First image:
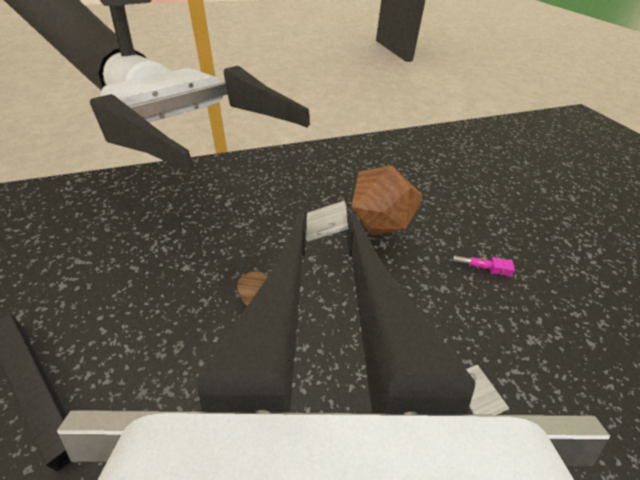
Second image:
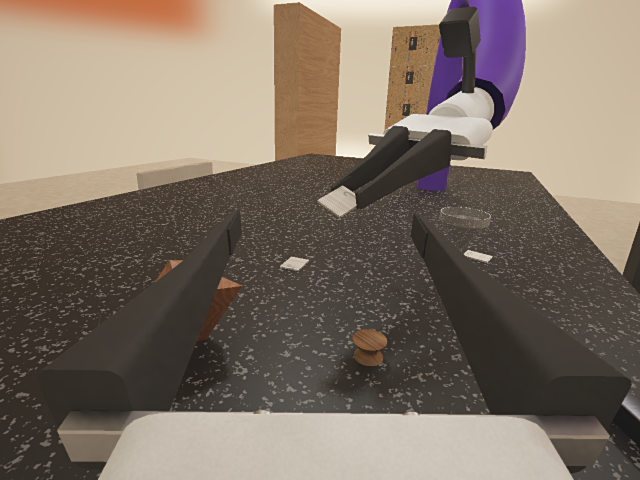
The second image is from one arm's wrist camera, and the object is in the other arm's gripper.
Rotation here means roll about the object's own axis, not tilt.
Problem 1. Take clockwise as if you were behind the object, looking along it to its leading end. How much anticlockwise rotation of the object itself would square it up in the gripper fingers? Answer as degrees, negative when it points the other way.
-21
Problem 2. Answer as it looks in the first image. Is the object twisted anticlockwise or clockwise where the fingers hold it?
Anticlockwise
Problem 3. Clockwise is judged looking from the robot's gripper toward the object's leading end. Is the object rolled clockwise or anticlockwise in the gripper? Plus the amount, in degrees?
Anticlockwise, 21 degrees
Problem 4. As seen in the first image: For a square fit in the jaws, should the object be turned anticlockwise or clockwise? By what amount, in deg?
Clockwise, 21 degrees
